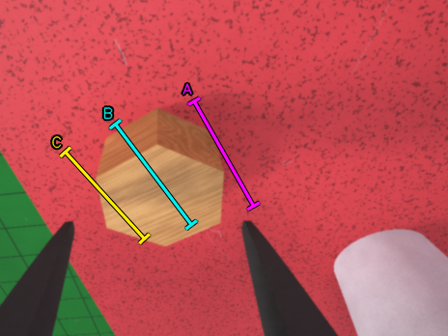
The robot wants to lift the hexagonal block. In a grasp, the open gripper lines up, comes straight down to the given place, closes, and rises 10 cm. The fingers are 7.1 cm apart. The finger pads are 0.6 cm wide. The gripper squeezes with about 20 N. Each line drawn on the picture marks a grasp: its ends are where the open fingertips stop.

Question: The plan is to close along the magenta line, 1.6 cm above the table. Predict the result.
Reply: A finger catches its edge, and pushes it aside.
